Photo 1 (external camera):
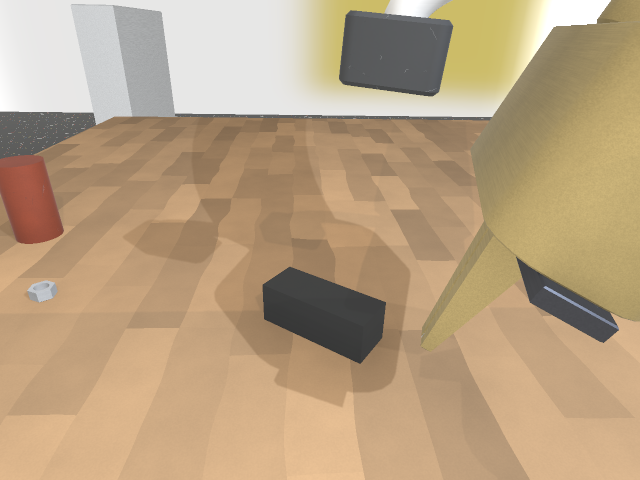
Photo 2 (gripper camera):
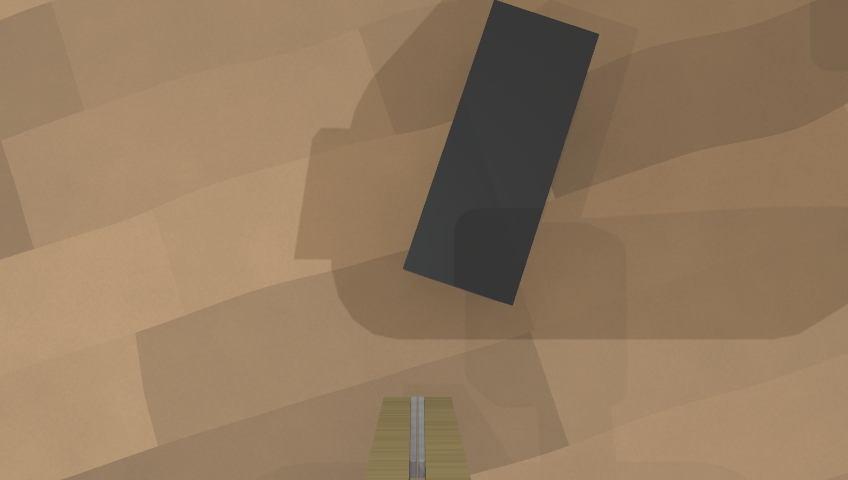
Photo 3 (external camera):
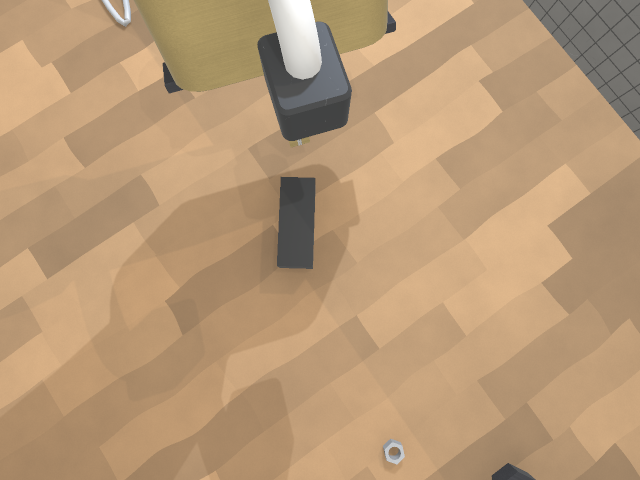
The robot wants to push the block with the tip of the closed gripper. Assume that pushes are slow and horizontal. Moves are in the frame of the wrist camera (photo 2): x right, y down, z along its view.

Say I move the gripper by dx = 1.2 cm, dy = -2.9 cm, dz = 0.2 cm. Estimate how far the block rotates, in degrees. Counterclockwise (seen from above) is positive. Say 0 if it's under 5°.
0

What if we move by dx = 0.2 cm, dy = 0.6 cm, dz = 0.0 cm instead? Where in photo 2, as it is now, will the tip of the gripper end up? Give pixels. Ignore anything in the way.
[427, 430]

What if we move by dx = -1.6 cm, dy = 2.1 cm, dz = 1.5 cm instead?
[355, 467]

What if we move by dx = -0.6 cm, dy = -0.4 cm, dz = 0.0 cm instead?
[390, 385]

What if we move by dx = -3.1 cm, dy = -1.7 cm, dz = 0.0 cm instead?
[277, 325]

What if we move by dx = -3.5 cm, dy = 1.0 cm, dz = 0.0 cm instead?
[255, 449]

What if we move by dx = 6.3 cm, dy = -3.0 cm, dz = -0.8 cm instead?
[731, 269]
